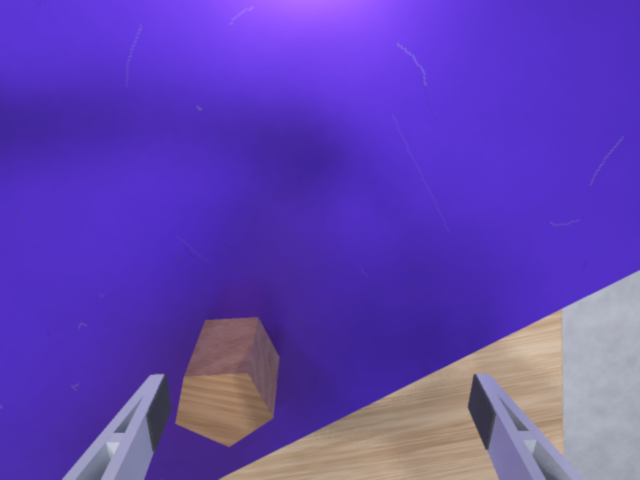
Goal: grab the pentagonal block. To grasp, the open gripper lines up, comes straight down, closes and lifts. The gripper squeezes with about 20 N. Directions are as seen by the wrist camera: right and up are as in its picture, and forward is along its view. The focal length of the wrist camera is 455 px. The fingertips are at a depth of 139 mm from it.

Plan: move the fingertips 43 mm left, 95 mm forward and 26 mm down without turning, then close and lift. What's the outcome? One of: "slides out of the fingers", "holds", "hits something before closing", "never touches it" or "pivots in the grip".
holds
